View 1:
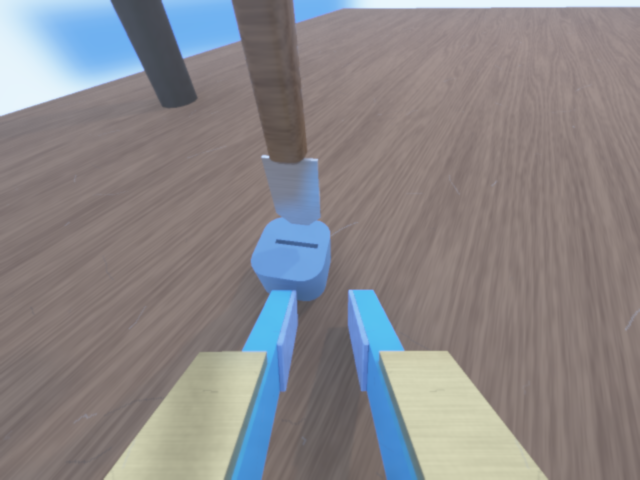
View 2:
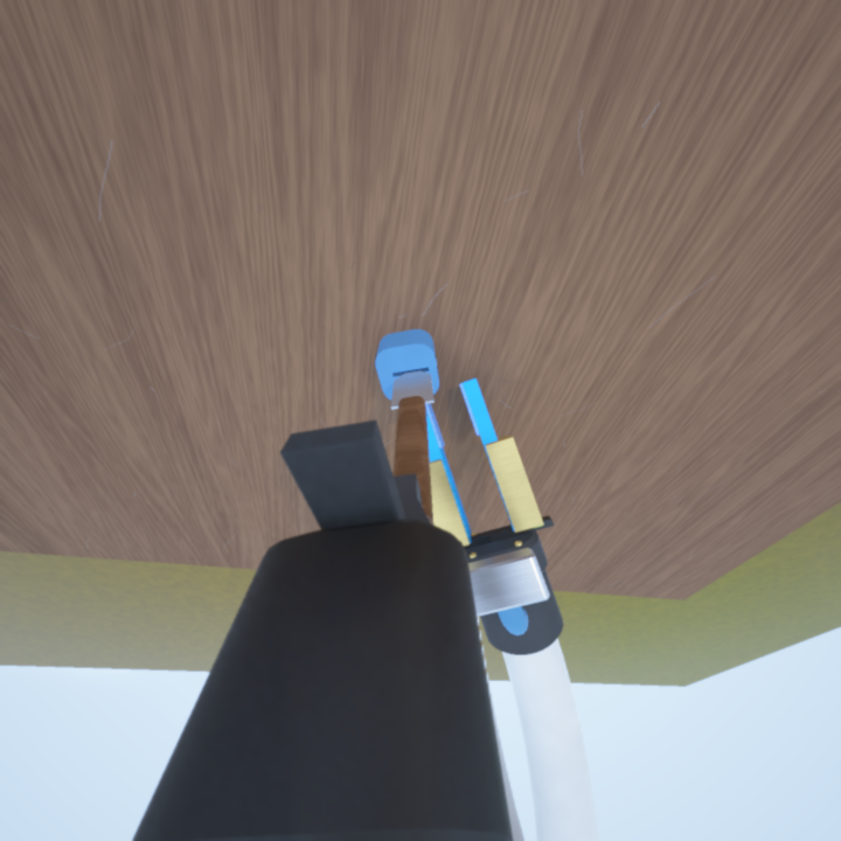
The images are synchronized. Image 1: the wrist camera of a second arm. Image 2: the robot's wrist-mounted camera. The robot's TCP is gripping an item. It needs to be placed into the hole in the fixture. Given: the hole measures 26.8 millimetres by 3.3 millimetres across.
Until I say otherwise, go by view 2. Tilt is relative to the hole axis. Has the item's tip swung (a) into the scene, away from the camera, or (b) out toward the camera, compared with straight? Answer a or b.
a
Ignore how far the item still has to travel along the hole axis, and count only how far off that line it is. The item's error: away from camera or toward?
Toward the camera.
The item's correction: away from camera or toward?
Away from the camera.
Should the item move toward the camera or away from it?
away
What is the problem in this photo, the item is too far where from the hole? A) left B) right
B
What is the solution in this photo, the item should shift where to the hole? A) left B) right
A
